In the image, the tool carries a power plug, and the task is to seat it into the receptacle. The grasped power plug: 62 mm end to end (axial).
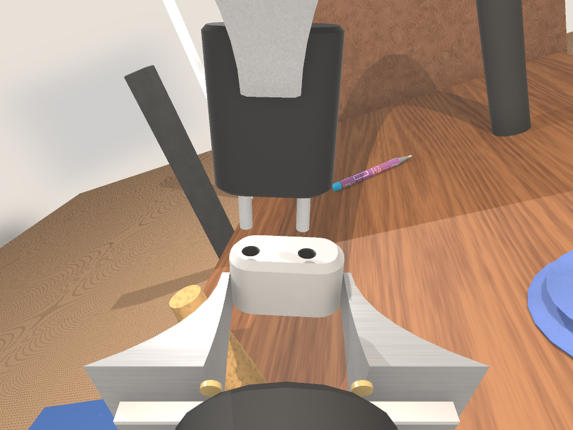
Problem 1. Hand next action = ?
Shift the power plug 1.4 mm right and 4.0 mm toward the camera. Then guide it straight in.

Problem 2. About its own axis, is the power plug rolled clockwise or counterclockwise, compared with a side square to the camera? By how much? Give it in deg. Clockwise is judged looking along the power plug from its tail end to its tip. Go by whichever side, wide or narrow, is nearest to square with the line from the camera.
clockwise, 5 degrees

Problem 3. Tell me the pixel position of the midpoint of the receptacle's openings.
[278, 252]

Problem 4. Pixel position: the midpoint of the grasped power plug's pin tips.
[274, 228]

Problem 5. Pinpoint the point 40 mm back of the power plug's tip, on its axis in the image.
[273, 109]

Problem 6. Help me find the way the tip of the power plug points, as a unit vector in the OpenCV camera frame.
[-0.01, 0.87, 0.49]

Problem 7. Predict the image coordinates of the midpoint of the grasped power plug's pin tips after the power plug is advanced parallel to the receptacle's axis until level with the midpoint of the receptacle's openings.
[274, 245]

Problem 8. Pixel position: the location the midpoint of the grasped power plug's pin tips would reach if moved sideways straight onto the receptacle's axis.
[278, 235]

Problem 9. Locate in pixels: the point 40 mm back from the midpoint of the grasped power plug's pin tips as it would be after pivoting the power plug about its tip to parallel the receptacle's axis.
[273, 109]

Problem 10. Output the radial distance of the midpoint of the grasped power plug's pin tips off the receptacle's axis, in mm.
4.2 mm
